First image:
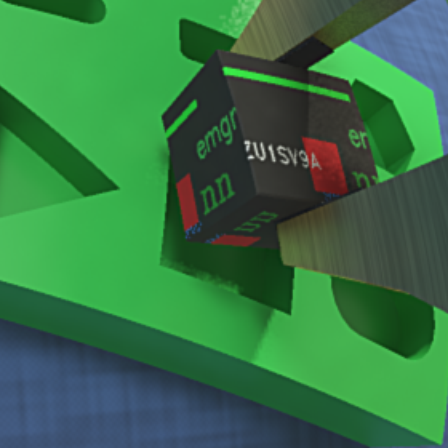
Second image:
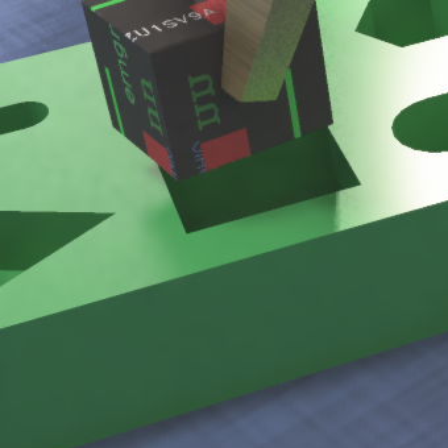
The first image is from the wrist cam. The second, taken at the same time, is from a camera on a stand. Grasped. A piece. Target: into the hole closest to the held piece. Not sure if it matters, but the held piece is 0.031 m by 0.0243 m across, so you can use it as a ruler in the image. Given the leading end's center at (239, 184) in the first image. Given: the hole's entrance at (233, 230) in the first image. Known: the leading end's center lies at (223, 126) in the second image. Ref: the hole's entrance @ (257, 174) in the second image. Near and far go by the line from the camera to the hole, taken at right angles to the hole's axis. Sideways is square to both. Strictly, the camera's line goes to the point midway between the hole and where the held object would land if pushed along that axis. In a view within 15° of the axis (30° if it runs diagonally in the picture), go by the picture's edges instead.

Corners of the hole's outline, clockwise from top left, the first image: (169, 148), (296, 199), (290, 315), (159, 265)
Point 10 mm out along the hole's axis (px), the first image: (257, 213)
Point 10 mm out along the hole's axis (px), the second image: (245, 125)
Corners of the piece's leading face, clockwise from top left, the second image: (113, 128), (264, 75), (333, 125), (178, 183)
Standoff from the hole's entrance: 7.6 mm
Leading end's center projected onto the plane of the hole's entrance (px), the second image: (233, 163)
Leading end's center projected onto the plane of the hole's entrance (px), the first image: (222, 198)

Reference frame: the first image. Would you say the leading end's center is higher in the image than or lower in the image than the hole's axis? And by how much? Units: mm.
Higher, 6.1 mm

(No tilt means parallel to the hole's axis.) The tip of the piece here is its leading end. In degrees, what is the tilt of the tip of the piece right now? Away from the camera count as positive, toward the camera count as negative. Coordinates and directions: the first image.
-3.2°

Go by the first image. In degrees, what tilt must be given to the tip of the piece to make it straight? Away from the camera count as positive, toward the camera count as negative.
+3.2°

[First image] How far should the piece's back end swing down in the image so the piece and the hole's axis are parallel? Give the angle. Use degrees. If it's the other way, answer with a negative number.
-2.5

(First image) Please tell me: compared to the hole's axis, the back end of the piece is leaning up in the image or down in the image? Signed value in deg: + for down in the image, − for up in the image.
2.5

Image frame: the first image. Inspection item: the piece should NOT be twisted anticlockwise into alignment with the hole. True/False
True

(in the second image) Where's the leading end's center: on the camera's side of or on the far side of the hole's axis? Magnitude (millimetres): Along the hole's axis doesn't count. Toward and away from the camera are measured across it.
Far side, 5.4 mm

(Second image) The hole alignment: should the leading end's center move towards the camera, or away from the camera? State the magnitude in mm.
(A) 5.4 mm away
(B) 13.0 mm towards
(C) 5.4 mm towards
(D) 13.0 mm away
C
